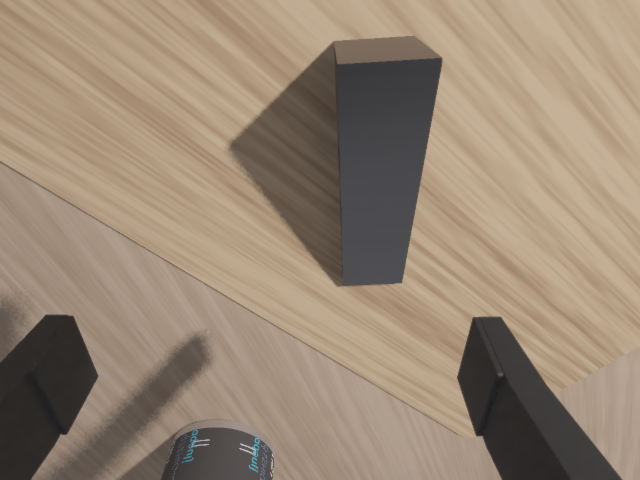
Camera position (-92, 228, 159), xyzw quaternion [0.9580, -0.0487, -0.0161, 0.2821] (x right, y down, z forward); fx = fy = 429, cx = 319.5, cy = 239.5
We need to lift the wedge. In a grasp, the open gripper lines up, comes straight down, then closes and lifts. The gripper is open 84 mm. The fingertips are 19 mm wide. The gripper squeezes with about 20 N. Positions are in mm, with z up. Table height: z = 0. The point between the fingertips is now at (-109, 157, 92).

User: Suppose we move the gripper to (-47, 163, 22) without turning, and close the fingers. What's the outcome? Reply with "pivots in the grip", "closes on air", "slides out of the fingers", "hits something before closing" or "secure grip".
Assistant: hits something before closing

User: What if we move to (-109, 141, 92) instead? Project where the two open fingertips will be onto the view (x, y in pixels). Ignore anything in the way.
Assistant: (114, 394) and (458, 395)

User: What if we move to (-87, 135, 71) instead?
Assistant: (225, 343) and (515, 344)

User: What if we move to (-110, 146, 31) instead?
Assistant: (175, 241) and (411, 241)

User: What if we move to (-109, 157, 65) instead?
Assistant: (132, 273) and (436, 274)

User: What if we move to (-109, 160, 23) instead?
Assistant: (173, 197) and (410, 198)

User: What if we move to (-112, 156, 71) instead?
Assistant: (114, 292) and (429, 293)
